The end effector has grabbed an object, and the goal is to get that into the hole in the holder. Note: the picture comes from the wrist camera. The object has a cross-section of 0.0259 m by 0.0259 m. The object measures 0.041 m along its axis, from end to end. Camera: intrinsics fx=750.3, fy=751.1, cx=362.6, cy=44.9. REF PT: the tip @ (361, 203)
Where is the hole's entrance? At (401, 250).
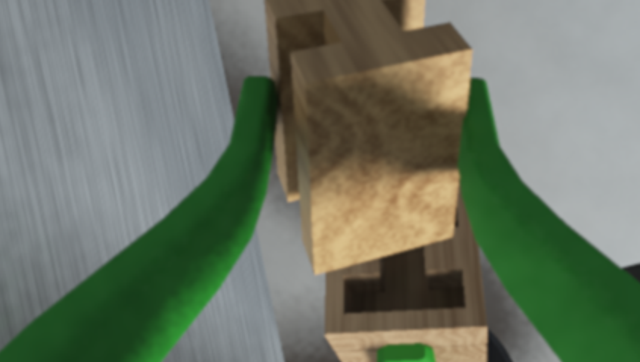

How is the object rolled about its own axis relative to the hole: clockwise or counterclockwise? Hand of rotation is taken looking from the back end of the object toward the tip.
Counterclockwise
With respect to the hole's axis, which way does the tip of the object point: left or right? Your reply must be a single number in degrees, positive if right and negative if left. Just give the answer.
-12
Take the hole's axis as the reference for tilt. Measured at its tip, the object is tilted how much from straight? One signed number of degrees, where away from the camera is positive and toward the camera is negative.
-18°
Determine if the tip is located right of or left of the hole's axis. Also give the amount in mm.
5.4 mm left
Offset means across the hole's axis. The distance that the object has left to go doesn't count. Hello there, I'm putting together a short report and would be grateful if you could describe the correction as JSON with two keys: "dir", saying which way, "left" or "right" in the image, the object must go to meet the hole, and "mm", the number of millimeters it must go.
{"dir": "right", "mm": 5.4}
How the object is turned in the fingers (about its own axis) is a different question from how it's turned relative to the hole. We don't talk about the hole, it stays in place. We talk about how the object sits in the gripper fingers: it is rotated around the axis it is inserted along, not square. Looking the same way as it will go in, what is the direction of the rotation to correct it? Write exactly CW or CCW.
CW
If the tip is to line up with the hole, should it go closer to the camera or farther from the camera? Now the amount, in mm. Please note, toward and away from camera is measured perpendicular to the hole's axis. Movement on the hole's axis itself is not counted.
0.4 mm farther
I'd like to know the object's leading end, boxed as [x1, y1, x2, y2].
[280, 148, 450, 270]
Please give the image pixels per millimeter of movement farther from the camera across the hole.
4.4
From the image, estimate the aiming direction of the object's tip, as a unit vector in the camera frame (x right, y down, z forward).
[-0.01, 0.82, 0.57]
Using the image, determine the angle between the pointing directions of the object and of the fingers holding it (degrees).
90
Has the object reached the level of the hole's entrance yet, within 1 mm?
No
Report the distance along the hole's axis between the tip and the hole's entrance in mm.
30.7 mm
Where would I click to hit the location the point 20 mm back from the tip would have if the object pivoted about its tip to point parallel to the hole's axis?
(346, 155)
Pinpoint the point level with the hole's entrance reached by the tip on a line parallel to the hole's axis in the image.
(378, 259)
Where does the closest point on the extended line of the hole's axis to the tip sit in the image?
(388, 194)
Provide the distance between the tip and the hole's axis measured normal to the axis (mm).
5.4
